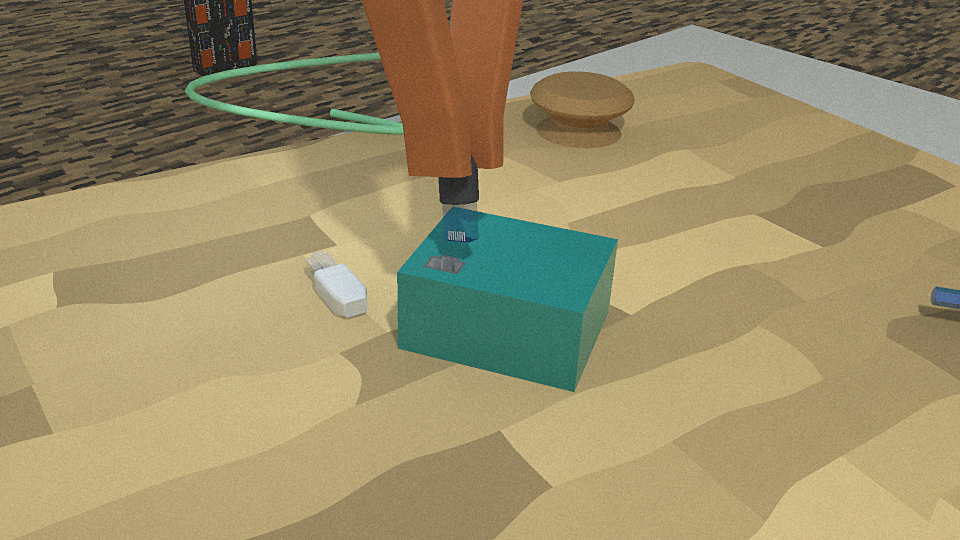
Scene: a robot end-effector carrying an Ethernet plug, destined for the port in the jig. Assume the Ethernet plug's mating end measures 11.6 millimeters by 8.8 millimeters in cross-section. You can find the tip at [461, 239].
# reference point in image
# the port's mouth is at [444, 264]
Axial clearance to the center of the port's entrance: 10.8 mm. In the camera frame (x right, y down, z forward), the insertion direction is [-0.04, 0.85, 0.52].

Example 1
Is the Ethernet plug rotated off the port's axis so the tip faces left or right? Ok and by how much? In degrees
Right, 4 degrees
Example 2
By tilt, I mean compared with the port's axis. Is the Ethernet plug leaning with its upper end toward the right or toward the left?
Its upper end is leaning toward the left.
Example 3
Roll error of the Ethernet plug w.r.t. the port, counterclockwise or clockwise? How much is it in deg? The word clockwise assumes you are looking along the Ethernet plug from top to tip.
Clockwise, 11 degrees
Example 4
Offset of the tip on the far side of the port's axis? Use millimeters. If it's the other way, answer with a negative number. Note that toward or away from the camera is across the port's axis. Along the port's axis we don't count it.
1
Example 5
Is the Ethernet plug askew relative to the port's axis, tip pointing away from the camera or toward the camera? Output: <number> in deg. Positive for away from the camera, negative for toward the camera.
-18
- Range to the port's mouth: 36.0 cm
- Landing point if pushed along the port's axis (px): [460, 263]
